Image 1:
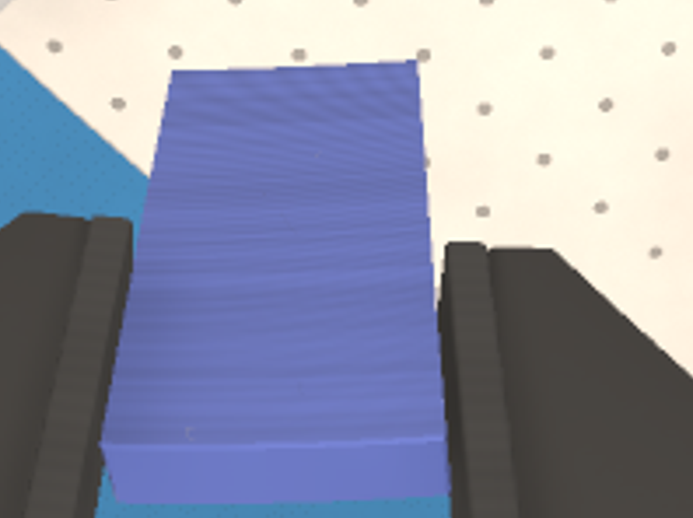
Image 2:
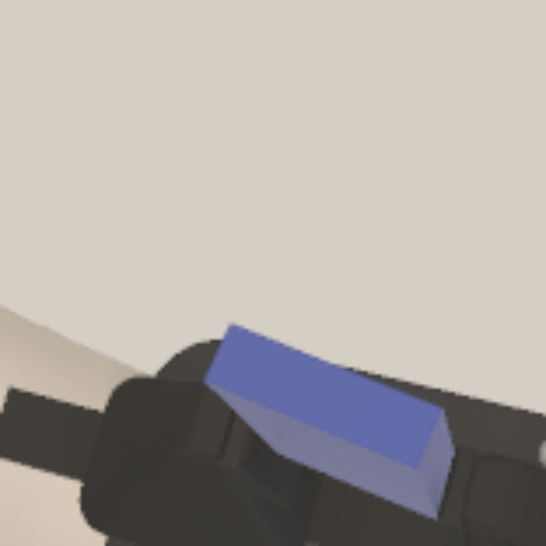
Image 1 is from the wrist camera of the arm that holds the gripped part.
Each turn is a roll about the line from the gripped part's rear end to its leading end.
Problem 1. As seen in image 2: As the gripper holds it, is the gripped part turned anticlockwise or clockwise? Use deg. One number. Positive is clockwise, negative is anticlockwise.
8.4
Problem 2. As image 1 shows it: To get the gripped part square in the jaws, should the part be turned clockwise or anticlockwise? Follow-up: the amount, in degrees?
clockwise, 8.4°
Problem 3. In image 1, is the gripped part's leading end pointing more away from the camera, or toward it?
away
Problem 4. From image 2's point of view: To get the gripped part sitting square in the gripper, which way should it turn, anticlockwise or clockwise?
anticlockwise
